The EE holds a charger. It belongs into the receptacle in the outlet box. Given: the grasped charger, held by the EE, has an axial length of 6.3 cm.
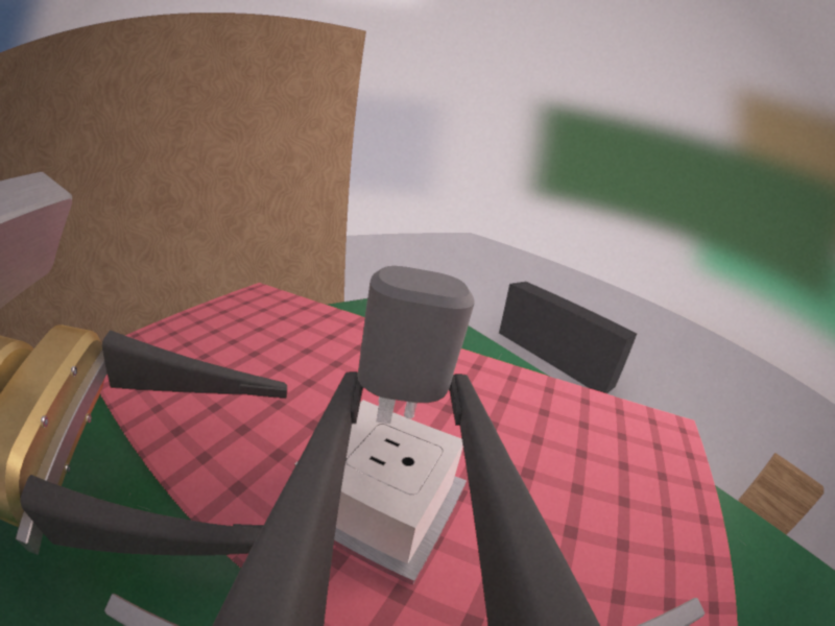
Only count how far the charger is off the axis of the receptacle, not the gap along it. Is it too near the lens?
No

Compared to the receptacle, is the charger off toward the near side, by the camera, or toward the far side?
Toward the far side, 17.0 mm.

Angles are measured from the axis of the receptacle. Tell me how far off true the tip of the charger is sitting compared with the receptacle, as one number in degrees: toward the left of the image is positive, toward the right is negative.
5°

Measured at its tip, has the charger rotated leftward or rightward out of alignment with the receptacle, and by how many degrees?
Leftward, 5°

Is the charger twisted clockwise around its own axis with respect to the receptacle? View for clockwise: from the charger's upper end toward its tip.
No

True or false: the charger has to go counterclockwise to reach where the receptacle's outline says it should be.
False.

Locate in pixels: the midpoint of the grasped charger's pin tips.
(395, 414)

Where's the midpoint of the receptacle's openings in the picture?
(395, 456)

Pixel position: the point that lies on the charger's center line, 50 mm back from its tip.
(417, 313)

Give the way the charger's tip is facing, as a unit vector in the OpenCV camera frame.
[-0.19, 0.88, 0.44]

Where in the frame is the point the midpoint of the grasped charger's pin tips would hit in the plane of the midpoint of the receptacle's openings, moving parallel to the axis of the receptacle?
(394, 428)

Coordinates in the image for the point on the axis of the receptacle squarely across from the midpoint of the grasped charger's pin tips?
(397, 441)
